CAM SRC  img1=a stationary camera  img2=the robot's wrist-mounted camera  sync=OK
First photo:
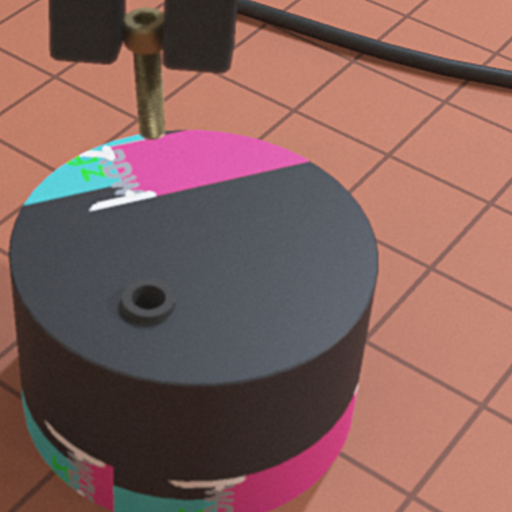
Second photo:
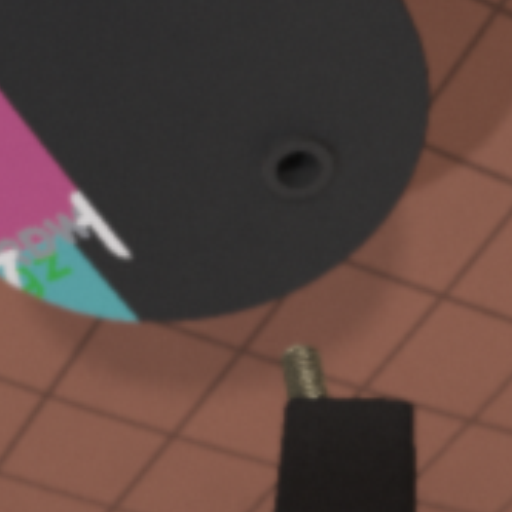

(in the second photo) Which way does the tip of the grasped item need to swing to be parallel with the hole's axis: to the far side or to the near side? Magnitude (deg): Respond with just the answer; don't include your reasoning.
3° to the far side
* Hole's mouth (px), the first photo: (148, 297)
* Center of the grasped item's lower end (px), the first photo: (152, 132)
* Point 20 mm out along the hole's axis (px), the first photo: (149, 204)
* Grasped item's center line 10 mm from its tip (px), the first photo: (148, 76)
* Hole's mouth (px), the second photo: (298, 170)
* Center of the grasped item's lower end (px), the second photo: (300, 356)
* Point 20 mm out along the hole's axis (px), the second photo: (322, 281)
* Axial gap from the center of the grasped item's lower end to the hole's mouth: 3.08 cm
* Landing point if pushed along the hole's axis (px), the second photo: (267, 172)
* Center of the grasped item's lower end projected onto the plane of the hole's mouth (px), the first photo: (151, 280)
